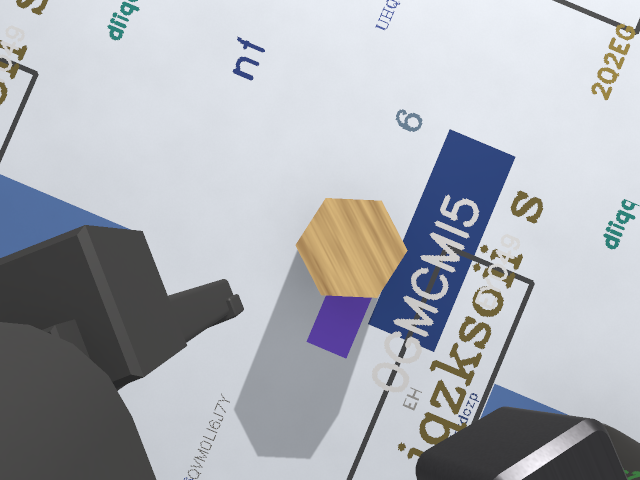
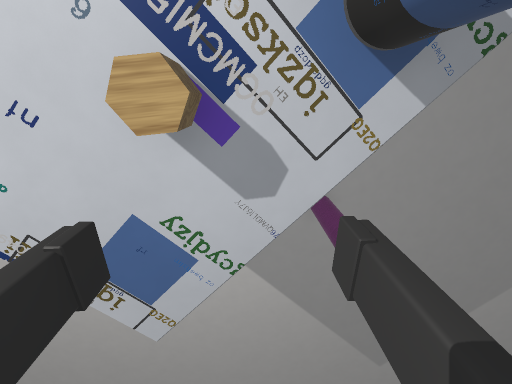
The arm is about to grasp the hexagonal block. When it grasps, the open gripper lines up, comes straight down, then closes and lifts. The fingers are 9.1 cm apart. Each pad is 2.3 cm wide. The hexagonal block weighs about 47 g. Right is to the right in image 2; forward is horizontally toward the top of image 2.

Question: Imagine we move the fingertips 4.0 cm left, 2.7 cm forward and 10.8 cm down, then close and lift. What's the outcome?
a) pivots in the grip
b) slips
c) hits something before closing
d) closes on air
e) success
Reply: b

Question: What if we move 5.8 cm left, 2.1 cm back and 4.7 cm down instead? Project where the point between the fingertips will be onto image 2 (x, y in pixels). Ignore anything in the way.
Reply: (136, 232)

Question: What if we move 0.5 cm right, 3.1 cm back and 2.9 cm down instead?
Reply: (238, 261)
